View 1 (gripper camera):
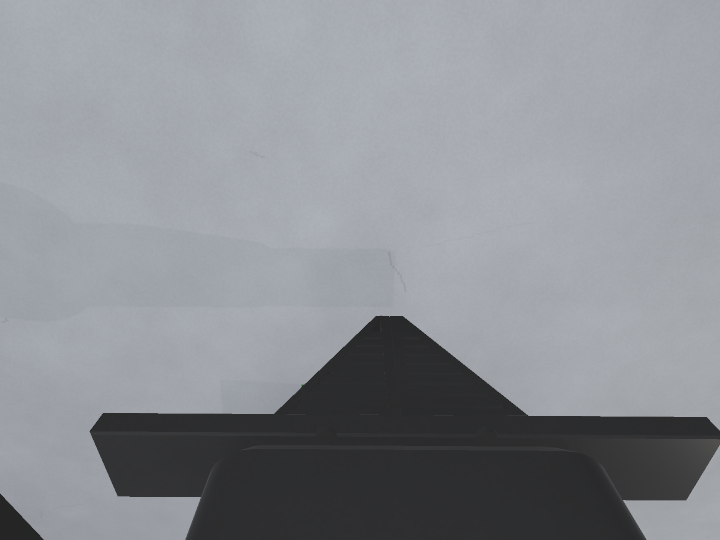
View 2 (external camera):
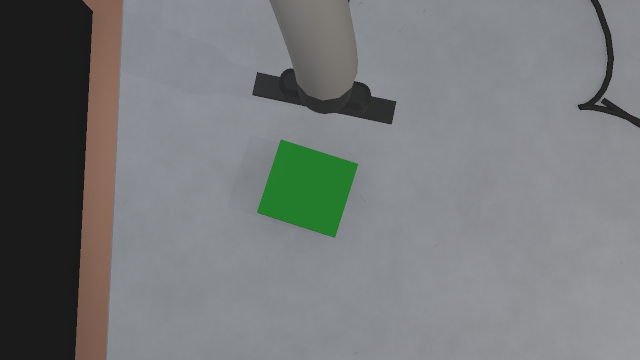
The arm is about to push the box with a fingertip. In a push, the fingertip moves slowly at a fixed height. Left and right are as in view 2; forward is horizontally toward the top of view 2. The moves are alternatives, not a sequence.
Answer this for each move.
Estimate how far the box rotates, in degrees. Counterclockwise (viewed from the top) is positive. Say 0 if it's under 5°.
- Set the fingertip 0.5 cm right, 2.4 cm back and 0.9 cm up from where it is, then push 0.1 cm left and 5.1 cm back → -12
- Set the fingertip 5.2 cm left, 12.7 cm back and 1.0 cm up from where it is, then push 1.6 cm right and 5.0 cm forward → -20
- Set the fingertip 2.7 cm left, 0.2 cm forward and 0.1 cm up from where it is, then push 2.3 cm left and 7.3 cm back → 31
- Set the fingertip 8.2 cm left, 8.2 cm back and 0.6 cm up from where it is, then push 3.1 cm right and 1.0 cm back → 11
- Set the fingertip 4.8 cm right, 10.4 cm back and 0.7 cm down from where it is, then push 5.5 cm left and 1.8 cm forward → 0
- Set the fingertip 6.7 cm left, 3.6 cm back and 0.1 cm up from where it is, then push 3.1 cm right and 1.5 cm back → -13
